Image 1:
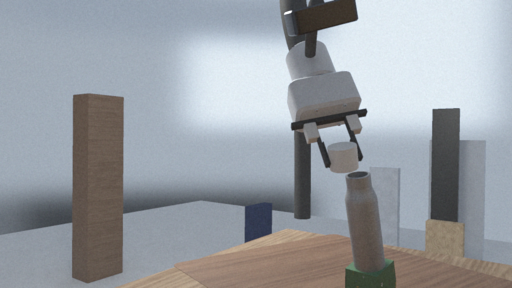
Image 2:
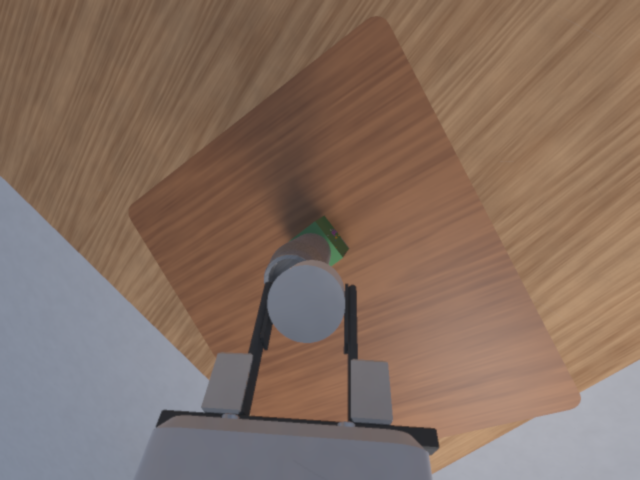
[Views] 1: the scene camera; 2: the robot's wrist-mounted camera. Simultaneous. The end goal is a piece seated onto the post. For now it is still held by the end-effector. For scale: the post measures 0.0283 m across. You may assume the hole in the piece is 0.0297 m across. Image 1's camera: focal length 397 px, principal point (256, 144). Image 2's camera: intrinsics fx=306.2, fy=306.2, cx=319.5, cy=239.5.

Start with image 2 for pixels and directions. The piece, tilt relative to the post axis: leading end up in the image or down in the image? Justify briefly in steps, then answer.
Leading end at (312, 292)
20 mm back along its center line: (307, 300)
If it were straight, that would be at (307, 303)
The difference has a component of 3.1 px up in the image
At about 2.22 px/mm, that's 3.1 / 2.22 = 1.4 mm
Its rear end leans asin(1.4 / 20) = 4° that way, so its leading end points down in the image
Answer: down
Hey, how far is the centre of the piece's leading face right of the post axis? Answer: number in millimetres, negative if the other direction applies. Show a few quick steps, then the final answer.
Leading end at (312, 292), post at (289, 279)
Gap along the axis ≈ 9.4 mm
Pushed straight on, it lands at (313, 287)
Its miss has a component of 24.4 px right
Scale that way ≈ 1.85 px/mm
Offset = 24.4 / 1.85 = 13.2 mm
Answer: 13.2
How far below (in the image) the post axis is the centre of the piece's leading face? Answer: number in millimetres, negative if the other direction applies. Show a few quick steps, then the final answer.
Leading end at (312, 292), post at (289, 279)
Gap along the axis ≈ 9.4 mm
Pushed straight on, it lands at (313, 287)
Its miss has a component of 7.6 px down in the image
Scale that way ≈ 1.83 px/mm
Offset = 7.6 / 1.83 = 4.2 mm
Answer: 4.2
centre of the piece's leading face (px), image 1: (344, 168)
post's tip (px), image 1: (357, 174)
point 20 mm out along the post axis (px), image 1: (355, 157)
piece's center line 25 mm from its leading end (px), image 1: (341, 147)
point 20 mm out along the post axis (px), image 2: (282, 288)
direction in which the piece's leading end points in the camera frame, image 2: [0.07, -0.01, 1.00]
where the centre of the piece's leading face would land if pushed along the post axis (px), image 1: (345, 175)
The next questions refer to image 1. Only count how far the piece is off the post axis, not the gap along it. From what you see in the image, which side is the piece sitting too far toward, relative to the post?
The left
